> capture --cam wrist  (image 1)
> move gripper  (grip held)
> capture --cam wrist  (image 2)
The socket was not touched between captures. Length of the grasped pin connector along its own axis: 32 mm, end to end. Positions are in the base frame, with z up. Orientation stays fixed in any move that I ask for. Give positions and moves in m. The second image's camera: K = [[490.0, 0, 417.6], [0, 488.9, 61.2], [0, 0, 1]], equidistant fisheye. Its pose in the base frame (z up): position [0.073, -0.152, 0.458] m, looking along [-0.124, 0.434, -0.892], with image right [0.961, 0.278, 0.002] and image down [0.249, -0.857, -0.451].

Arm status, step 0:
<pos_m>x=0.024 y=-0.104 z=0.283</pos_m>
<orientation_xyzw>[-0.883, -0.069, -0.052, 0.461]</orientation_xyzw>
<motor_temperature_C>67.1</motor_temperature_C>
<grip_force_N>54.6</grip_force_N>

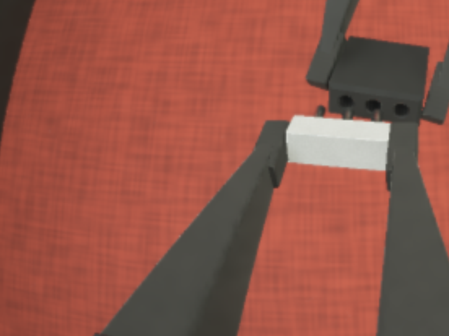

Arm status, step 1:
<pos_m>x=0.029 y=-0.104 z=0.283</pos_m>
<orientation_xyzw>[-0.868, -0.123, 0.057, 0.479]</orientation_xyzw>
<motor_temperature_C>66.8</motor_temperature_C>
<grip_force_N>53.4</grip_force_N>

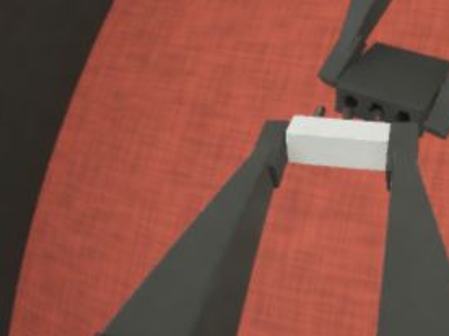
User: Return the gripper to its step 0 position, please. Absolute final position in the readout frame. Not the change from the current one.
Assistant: x=0.024 y=-0.104 z=0.283
